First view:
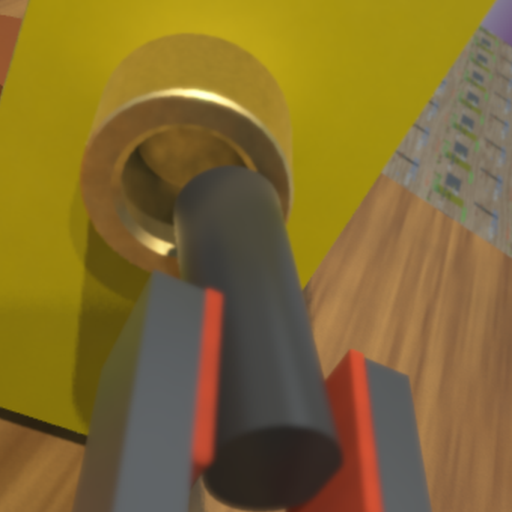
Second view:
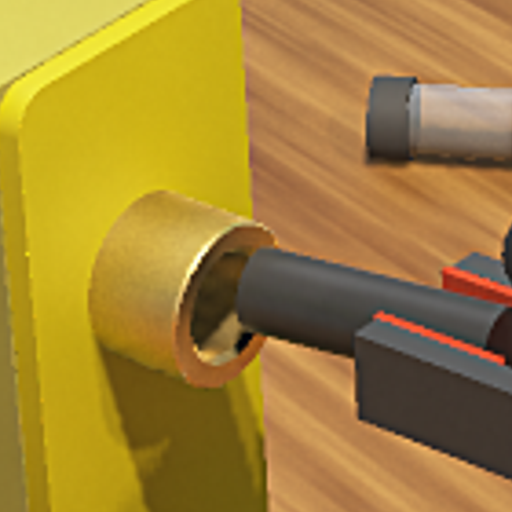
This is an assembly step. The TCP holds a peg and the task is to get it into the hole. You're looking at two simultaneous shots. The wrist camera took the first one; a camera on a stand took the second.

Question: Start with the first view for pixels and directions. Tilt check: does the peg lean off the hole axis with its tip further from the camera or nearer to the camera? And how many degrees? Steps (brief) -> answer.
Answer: Tip at [227, 213]
30 mm back along its center line: [260, 396]
If it were straight, that would be at [215, 382]
The difference has a component of 11.5 px further from the camera
At about 7.53 px/mm, that's 11.5 / 7.53 = 1.5 mm
Its rear end leans asin(1.5 / 30) = 3° that way, so its tip points nearer to the camera
Answer: nearer, 3°
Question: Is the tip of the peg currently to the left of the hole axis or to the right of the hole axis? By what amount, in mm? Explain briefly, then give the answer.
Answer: Tip at [227, 213], hole at [186, 195]
Gap along the axis ≈ 1.2 mm
Pushed straight in, it lands at [227, 207]
Its miss has a component of 41.7 px to the right
Scale that way ≈ 8.31 px/mm
Offset = 41.7 / 8.31 = 5.0 mm
Answer: right, 5.0 mm
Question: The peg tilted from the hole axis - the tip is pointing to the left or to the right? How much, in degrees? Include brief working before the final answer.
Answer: Tip at [227, 213]
30 mm back along its center line: [260, 396]
If it were straight, that would be at [215, 382]
The difference has a component of 46.5 px to the right
At about 10.34 px/mm, that's 46.5 / 10.34 = 4.5 mm
Its rear end leans asin(4.5 / 30) = 9° that way, so its tip points to the left
Answer: left, 9°
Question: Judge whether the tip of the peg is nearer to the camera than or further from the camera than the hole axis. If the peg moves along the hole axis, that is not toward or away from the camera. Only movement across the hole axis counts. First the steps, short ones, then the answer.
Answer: The first view: tip at [227, 213], hole at [186, 195]
The second view: tip at [258, 288], hole at [230, 305]
Let g be the gap along the axis, d the offset away from the first view's camera, and s the offset to the right in the first view
s ≈ 5.0 mm
In the first view it looks 1.2 mm out along the axis: 0.51 g + 0.86 d - 0.04 s = 1.2
In the second view it looks 2.9 mm out along the axis: 0.83 g + 0.47 d + 0.3 s = 2.9
Solving: g = 1.2 mm, d = 0.9 mm
Answer: further
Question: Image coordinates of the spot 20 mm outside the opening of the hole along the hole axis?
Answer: [173, 297]
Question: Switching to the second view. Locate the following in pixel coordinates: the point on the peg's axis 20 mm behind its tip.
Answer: [380, 320]
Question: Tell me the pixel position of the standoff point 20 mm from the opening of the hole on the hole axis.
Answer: [340, 347]
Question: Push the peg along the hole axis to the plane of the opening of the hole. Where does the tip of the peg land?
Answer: [251, 286]
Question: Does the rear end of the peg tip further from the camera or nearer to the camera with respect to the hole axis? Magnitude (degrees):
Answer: further, 7°
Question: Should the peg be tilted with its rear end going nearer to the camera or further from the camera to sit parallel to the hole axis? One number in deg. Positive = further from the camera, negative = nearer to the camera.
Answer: -7
